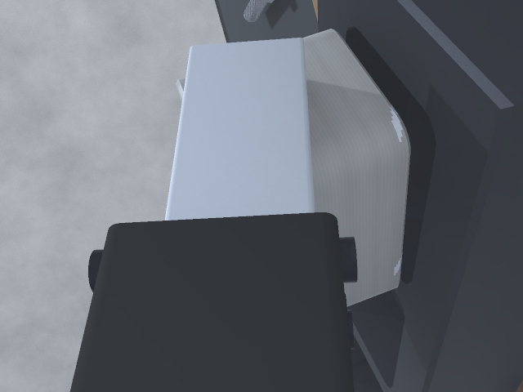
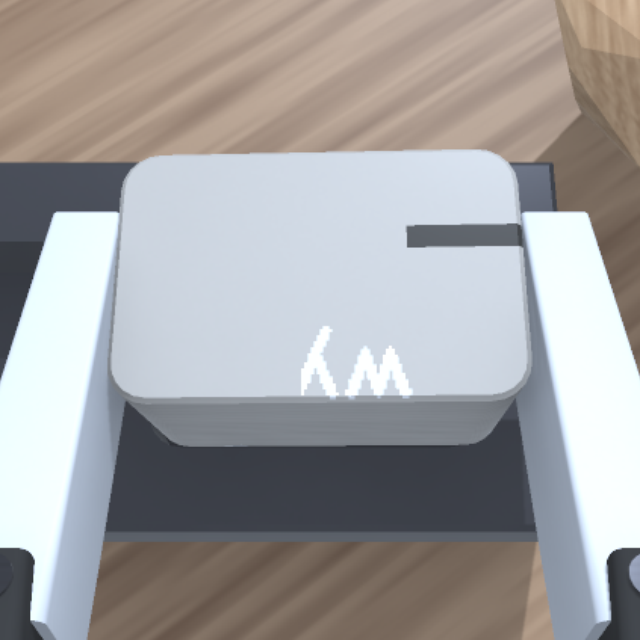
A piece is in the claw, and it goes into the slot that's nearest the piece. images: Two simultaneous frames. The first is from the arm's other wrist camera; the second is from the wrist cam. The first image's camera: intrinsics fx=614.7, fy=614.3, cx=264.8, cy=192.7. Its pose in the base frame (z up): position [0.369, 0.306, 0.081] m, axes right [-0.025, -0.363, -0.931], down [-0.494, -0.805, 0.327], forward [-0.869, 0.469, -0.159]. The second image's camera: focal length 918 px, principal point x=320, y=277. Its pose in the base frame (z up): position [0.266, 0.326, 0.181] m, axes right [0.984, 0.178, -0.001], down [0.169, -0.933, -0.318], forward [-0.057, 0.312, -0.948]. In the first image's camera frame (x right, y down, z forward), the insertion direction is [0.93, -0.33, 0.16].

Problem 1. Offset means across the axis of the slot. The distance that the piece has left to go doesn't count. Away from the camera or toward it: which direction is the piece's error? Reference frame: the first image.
Toward the camera.
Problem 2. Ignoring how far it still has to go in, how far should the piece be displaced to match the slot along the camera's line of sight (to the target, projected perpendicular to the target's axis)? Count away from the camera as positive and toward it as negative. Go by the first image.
+2 mm
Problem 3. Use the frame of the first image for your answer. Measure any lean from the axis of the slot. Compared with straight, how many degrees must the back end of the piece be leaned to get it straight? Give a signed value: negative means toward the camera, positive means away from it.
-3°
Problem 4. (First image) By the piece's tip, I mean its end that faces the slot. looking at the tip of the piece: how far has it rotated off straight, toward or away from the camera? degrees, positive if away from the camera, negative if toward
-3°
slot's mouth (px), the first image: x=380, y=164
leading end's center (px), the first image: x=367, y=166
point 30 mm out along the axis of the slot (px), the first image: x=247, y=211
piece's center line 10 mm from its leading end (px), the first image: x=323, y=182
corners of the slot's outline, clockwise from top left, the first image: x=346, y=14, x=439, y=128, x=409, y=294, x=343, y=187
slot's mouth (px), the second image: x=315, y=340
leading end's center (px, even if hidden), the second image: x=326, y=339
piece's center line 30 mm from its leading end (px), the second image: x=318, y=274
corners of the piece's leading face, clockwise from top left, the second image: x=173, y=247, x=481, y=242, x=494, y=441, x=161, y=443
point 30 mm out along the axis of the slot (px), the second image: x=314, y=283
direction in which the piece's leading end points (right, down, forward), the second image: [0.04, 0.34, 0.94]
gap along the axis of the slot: 3 mm
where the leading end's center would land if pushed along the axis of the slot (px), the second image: x=326, y=344
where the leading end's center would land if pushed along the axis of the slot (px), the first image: x=382, y=161
